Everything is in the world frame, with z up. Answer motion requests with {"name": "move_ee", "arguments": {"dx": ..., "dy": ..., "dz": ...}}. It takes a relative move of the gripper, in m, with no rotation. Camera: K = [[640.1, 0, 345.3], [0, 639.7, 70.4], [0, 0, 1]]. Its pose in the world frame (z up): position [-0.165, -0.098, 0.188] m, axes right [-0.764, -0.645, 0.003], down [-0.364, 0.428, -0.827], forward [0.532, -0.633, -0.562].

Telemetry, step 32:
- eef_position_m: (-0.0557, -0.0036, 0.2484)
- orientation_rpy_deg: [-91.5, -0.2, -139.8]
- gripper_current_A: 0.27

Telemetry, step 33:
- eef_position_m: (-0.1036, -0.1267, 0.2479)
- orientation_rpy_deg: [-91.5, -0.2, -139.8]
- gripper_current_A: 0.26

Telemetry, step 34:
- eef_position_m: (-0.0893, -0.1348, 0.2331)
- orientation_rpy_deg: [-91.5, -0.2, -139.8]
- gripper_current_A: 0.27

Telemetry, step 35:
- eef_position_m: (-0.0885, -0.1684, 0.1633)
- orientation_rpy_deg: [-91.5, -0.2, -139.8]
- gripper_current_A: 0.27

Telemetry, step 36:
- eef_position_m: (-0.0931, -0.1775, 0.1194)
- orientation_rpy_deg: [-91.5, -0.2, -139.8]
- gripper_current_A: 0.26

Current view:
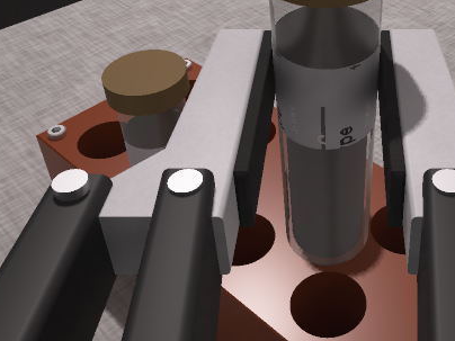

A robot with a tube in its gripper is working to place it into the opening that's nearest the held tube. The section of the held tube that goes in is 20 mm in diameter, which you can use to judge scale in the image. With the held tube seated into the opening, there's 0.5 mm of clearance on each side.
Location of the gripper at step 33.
(-0.1036, -0.1267, 0.2479)
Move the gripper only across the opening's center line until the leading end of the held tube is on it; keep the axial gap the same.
{"name": "move_ee", "arguments": {"dx": 0.0011, "dy": -0.0010, "dz": 0.0000}}
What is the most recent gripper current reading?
0.26 A
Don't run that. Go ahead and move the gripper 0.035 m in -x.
{"name": "move_ee", "arguments": {"dx": -0.0350, "dy": 0.0000, "dz": 0.0000}}
